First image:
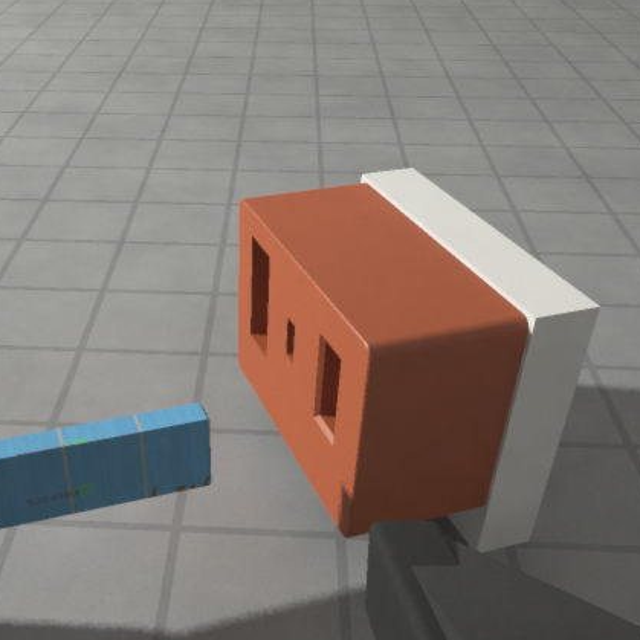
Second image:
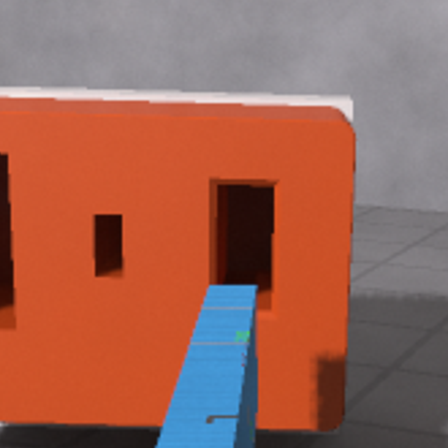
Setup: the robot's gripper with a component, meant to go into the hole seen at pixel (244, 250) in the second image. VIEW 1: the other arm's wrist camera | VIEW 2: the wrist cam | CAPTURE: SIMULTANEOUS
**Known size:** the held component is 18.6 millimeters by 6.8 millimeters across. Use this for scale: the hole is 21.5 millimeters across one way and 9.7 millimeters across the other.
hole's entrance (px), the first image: (326, 390)
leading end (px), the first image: (206, 444)
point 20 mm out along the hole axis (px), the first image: (243, 405)
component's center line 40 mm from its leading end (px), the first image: (30, 479)
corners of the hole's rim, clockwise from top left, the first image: (321, 339), (338, 361), (331, 439), (315, 416)
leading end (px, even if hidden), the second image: (234, 346)
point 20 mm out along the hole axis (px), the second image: (239, 274)
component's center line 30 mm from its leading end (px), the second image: (221, 412)
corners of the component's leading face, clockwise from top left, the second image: (213, 287), (252, 287), (254, 402), (215, 402)
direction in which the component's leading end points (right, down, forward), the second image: [0.00, -0.30, 0.95]
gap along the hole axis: 28.7 mm
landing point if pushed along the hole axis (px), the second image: (242, 301)
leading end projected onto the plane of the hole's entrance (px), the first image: (323, 420)
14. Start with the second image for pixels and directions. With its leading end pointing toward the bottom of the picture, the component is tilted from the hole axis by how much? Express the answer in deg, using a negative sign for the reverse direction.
0
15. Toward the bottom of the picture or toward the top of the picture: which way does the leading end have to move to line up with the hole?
up
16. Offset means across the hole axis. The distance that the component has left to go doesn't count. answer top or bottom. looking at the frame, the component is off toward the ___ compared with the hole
bottom
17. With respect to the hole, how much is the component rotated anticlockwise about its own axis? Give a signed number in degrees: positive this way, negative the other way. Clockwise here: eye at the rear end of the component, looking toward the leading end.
2
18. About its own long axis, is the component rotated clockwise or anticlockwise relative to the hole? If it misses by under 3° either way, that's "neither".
neither
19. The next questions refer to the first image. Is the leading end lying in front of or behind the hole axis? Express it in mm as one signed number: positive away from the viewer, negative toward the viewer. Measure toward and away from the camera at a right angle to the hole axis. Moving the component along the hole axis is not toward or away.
5.7
